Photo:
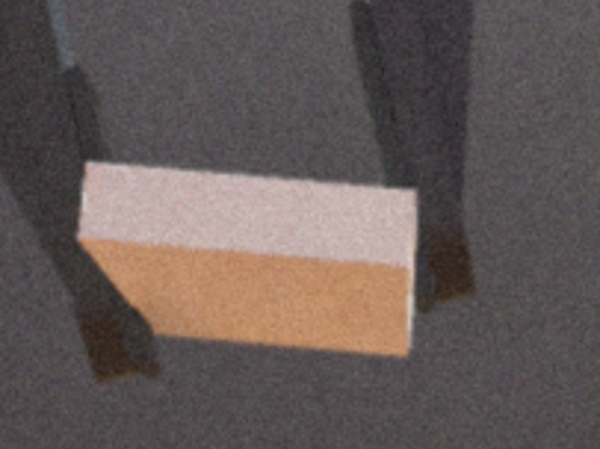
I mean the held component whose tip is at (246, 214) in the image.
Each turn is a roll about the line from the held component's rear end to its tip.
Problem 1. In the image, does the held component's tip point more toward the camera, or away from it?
toward
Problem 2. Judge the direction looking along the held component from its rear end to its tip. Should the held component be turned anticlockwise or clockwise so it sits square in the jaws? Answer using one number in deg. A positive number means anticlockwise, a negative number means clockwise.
-18
